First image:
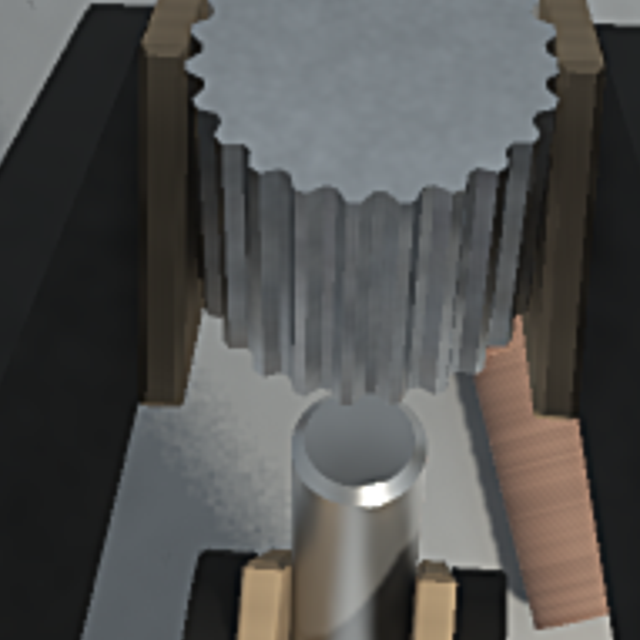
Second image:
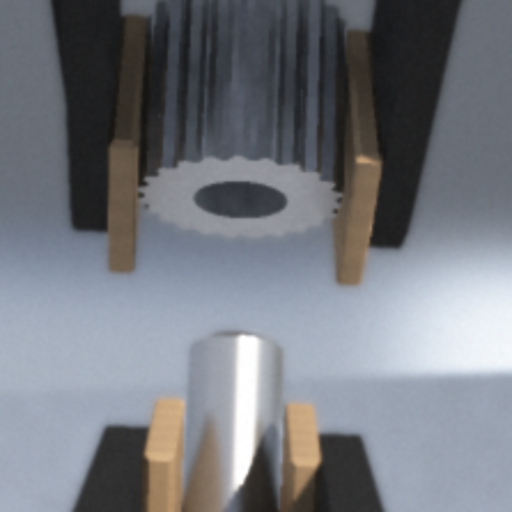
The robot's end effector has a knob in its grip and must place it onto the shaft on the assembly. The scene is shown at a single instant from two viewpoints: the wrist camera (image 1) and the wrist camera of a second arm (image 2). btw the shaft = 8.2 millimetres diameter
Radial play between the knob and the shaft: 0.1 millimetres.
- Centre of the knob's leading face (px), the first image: (366, 263)
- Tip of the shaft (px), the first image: (359, 438)
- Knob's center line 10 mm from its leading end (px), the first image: (371, 147)
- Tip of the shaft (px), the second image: (236, 342)
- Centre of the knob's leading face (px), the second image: (240, 200)
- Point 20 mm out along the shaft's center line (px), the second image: (244, 128)
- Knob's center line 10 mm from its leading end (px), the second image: (244, 98)
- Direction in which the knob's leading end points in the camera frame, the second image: [-0.03, 0.97, -0.22]
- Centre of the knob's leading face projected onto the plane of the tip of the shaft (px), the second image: (234, 350)
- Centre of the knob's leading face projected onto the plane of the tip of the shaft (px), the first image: (360, 404)
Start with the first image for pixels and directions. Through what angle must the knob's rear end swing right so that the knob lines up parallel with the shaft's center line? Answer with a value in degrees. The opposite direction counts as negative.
0
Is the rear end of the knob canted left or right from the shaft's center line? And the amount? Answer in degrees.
0 degrees
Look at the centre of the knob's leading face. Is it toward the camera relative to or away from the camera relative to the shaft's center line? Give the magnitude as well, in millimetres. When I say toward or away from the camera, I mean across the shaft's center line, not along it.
Away, 2.4 mm
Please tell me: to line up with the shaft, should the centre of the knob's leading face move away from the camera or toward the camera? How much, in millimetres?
Toward, 2.4 mm
